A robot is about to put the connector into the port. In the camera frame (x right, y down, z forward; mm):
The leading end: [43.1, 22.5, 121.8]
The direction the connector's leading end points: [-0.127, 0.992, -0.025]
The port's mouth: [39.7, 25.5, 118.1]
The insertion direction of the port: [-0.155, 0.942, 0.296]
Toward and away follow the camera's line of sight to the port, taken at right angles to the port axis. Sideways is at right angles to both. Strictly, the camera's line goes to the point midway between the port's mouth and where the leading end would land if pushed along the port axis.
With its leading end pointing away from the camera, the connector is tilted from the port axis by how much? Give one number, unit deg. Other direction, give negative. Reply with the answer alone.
-16.6

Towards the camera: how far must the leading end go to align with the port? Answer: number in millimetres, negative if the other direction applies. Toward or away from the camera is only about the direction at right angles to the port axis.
+5.4

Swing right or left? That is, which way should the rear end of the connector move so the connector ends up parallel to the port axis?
Right

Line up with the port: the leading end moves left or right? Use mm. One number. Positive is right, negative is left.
-0.9
